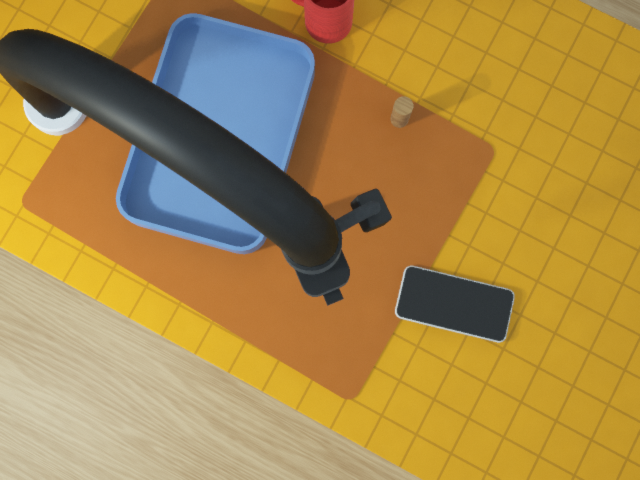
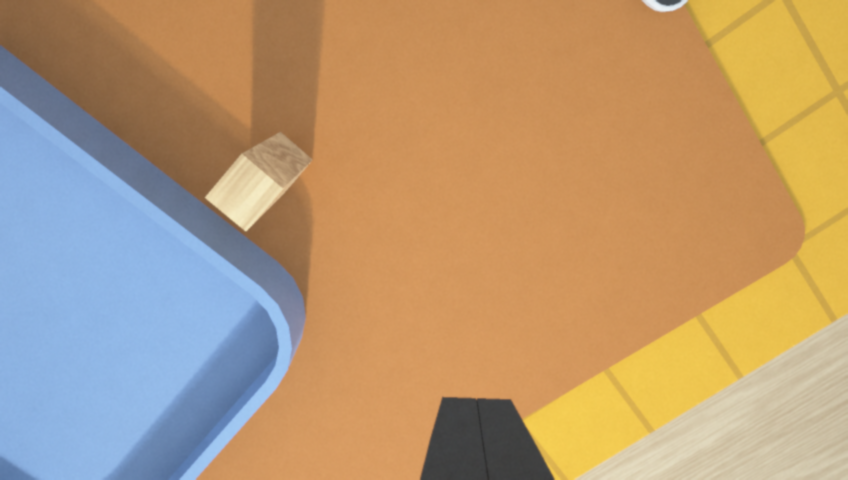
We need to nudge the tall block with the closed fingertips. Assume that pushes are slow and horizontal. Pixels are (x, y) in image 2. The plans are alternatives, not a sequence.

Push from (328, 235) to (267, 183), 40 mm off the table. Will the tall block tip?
Yes.

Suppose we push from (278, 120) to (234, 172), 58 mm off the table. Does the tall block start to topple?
Yes.
